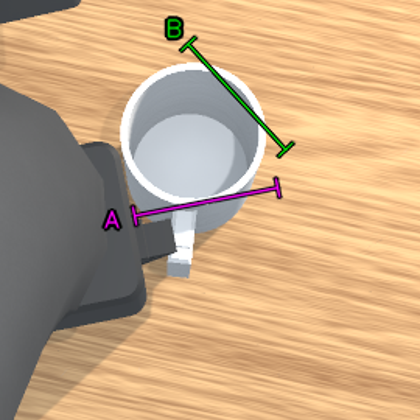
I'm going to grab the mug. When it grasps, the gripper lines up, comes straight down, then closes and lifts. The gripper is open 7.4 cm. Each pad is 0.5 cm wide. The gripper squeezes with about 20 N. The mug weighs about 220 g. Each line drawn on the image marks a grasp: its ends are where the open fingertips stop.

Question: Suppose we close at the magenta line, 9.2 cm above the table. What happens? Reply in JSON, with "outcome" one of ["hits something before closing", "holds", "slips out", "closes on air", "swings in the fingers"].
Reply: {"outcome": "slips out"}
